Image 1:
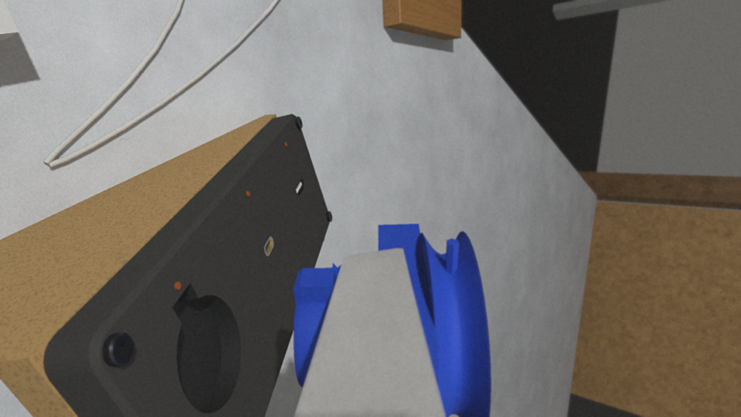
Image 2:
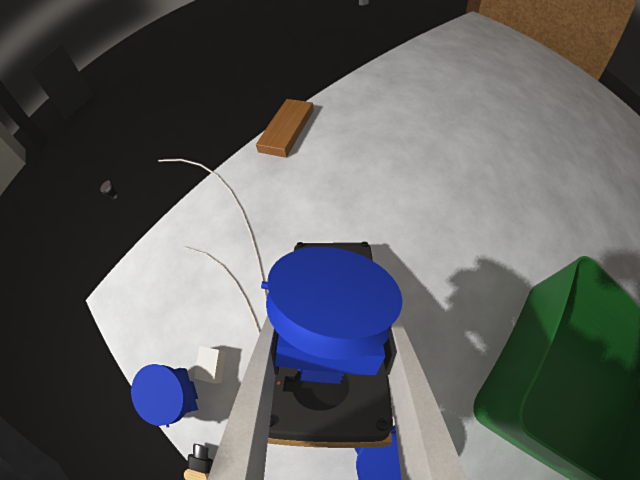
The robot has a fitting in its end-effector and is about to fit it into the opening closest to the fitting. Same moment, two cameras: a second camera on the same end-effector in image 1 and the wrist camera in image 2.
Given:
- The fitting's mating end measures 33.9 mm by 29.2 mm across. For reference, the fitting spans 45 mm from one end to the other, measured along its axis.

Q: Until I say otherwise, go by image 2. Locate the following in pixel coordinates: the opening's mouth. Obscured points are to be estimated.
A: (320, 385)
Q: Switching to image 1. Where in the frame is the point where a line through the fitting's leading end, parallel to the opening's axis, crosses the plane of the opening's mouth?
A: (216, 344)
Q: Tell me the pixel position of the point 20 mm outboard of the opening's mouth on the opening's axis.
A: (278, 343)
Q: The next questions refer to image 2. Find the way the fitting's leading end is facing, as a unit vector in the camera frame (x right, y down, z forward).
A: [-0.16, 0.86, 0.49]
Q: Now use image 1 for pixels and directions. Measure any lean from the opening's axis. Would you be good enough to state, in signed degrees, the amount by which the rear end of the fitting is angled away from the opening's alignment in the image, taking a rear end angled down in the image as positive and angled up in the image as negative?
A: +6°
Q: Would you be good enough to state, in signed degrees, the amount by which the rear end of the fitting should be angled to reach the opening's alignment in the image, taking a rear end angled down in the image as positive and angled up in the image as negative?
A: -6°
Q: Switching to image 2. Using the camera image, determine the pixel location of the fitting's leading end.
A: (318, 354)
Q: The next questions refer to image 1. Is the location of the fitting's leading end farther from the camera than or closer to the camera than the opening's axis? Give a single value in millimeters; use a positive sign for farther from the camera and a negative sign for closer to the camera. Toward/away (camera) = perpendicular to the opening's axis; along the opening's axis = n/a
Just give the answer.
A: 2
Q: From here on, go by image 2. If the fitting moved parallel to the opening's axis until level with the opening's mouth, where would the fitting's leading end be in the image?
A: (321, 380)
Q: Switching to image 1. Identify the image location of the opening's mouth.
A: (212, 351)
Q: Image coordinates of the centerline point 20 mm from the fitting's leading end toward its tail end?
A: (376, 331)
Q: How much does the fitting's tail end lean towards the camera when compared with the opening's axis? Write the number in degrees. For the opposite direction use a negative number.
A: -10
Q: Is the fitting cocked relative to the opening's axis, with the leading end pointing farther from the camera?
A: No
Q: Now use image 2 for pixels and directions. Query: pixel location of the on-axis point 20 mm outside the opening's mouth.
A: (319, 366)
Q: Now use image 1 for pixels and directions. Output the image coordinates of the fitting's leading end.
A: (304, 332)
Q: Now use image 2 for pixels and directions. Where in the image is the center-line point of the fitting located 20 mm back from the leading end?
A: (325, 327)
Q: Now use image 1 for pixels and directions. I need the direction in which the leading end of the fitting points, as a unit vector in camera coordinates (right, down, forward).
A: [-1.00, 0.03, 0.04]
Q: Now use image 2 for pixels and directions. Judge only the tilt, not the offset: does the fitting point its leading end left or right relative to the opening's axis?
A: Left
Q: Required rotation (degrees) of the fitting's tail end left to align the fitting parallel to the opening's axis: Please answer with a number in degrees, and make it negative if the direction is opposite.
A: 12
